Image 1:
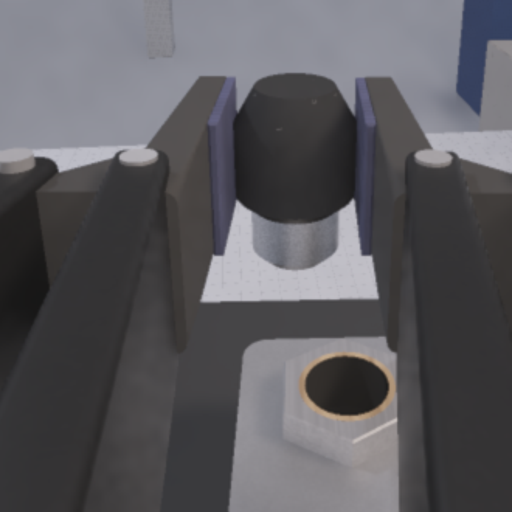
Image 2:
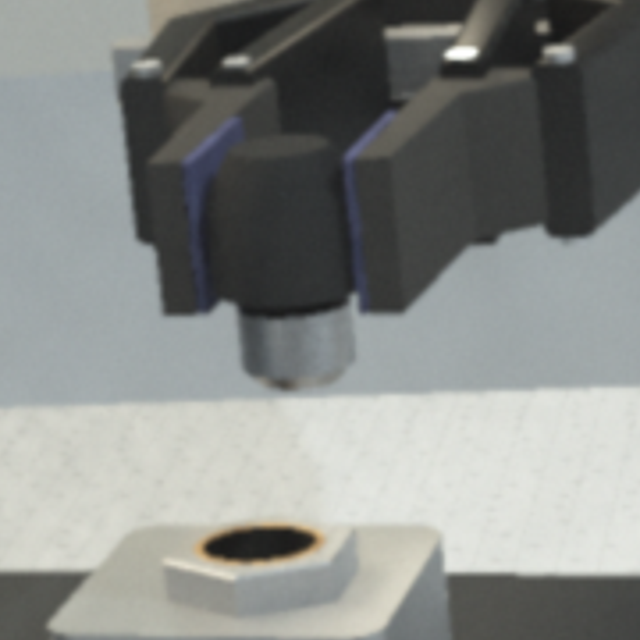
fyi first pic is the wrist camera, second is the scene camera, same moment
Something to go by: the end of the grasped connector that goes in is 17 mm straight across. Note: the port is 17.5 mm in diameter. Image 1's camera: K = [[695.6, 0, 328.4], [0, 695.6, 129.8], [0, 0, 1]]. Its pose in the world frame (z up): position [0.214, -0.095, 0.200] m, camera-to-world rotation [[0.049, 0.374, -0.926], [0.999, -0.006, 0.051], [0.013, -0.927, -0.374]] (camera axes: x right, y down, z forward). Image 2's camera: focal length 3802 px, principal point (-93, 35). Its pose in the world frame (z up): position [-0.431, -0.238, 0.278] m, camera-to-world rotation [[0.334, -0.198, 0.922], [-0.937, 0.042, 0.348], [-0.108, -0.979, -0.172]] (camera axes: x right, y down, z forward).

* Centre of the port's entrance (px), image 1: (346, 384)
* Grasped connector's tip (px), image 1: (295, 253)
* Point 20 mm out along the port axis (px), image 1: (349, 303)
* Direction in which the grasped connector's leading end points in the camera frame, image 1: [-0.01, 0.93, 0.37]
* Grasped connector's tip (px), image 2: (300, 379)
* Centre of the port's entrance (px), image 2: (259, 544)
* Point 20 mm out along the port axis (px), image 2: (247, 416)
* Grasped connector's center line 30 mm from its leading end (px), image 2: (281, 180)
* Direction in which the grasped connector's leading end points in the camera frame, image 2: [0.11, 0.98, 0.17]
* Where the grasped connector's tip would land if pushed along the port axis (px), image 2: (317, 557)
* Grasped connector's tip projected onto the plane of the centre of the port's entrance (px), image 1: (296, 364)
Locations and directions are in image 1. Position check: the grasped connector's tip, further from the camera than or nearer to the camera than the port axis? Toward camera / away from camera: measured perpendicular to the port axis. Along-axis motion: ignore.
Further
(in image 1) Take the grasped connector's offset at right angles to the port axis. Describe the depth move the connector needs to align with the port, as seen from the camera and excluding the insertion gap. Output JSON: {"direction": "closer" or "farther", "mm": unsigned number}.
{"direction": "closer", "mm": 5.7}
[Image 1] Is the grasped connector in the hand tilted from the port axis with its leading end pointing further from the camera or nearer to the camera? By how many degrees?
0.0 deg
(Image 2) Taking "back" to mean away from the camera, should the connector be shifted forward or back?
back
